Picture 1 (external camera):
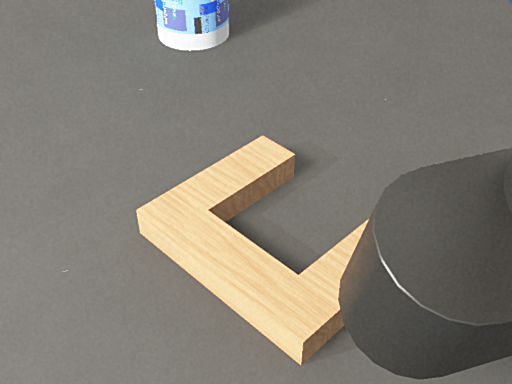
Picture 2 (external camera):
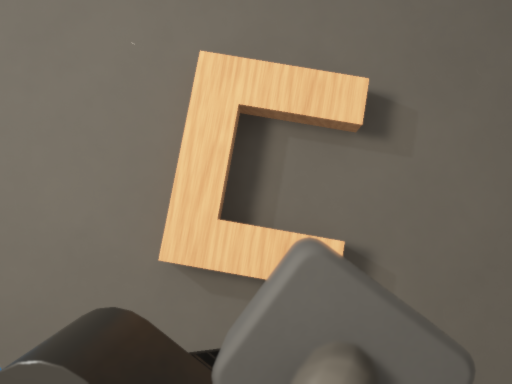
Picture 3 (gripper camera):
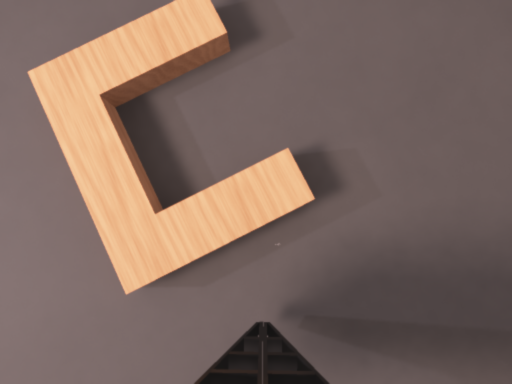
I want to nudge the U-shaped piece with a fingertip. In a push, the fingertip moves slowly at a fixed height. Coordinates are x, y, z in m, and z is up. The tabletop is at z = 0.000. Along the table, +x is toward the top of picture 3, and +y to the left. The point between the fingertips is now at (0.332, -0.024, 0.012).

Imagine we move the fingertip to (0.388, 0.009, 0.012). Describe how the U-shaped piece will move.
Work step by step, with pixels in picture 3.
The push goes from (263, 327) to (200, 218).
In picture 3, it goes mostly up.
The center of mass is at (155, 146).
The push's line passes through the center of mass.
Pushing up, through the center of mass, slides it with almost no turn.
Answer: It slides along with almost no turn.

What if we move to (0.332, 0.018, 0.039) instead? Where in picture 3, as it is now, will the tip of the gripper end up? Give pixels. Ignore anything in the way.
(164, 346)

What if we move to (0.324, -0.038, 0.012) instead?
(289, 344)

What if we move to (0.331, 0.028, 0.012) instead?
(159, 328)
